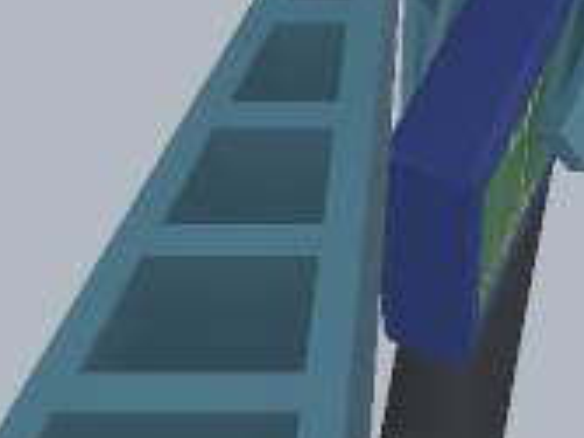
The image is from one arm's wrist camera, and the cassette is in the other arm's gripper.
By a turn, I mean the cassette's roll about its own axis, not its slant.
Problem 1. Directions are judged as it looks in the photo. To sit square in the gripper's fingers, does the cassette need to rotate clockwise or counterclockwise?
counterclockwise
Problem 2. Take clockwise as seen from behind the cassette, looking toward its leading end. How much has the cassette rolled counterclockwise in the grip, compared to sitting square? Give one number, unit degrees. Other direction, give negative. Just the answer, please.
+20.3
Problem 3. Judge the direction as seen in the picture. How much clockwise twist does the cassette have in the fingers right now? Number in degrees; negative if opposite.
+20.3
